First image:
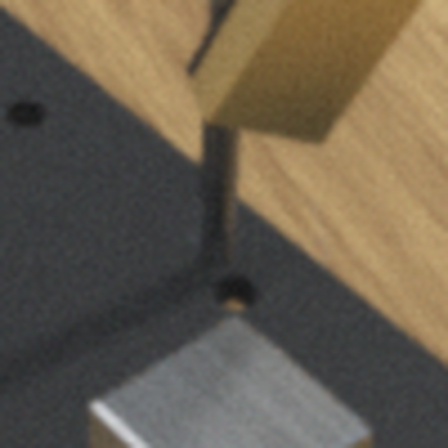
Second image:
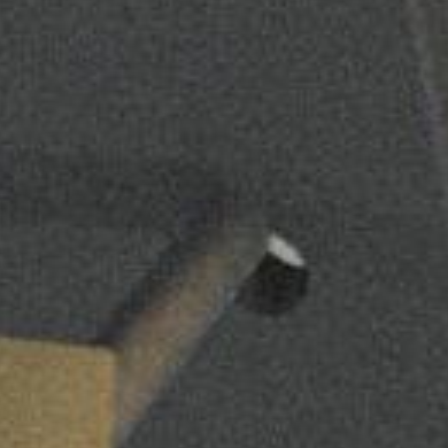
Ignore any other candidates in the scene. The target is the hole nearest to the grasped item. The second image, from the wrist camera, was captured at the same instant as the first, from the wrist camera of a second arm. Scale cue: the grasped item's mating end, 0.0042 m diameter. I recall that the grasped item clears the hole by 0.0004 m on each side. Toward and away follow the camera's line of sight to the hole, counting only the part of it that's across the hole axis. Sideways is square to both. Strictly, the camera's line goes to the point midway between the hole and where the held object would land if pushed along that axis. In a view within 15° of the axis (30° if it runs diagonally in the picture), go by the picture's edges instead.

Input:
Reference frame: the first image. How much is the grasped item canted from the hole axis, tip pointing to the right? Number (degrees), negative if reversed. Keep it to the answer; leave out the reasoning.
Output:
0
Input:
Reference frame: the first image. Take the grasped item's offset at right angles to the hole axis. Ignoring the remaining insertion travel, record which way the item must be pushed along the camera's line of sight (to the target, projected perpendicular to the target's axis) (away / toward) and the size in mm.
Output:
Toward, 3 mm
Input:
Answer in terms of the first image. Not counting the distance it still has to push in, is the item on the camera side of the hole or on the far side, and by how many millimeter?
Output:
On the far side, 3 mm.
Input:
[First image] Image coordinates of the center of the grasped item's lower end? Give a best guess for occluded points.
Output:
[213, 261]
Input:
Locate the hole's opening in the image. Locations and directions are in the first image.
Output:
[236, 291]
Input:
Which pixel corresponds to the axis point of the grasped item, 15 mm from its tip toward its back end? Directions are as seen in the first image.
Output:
[219, 163]
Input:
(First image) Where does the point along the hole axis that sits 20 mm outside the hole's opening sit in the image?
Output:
[245, 159]
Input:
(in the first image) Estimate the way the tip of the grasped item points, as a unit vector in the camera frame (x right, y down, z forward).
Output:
[0.01, 0.77, 0.64]
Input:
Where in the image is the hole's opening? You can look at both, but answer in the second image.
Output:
[261, 274]
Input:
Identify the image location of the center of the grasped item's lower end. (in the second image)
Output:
[234, 221]
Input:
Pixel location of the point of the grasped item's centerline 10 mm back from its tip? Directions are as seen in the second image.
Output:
[143, 339]
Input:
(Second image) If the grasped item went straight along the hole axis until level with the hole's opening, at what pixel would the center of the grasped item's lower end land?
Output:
[247, 204]
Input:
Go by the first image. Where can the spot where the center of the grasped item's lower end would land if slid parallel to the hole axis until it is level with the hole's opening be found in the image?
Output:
[213, 270]
